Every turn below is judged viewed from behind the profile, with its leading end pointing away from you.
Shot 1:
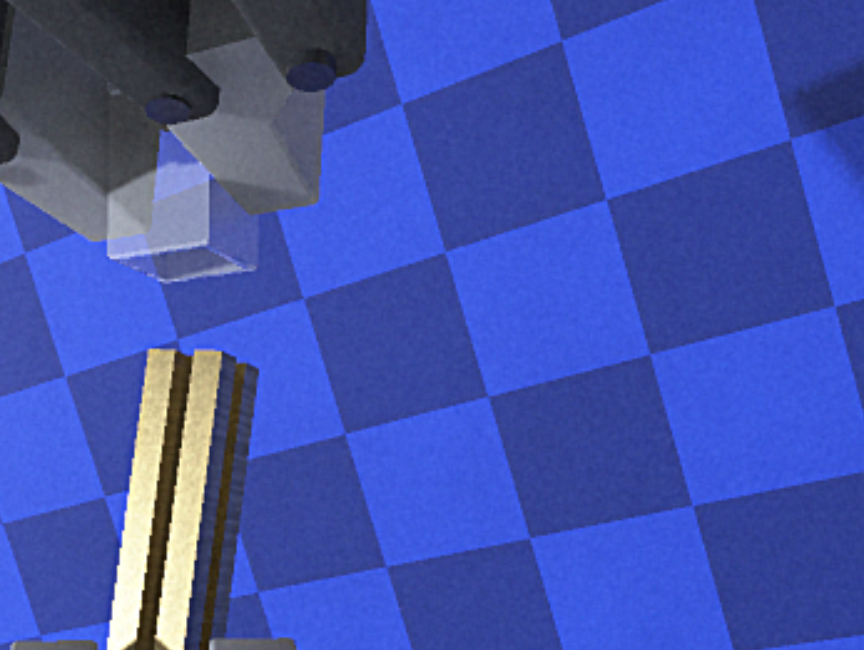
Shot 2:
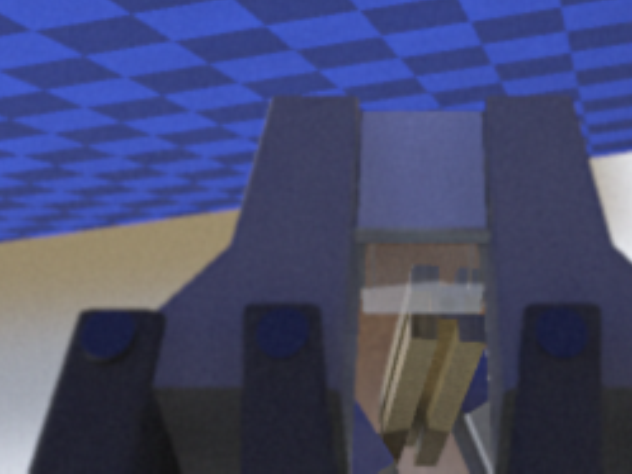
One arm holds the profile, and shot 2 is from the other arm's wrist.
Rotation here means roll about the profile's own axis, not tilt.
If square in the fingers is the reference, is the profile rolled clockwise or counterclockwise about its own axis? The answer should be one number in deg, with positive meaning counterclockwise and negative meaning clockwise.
31
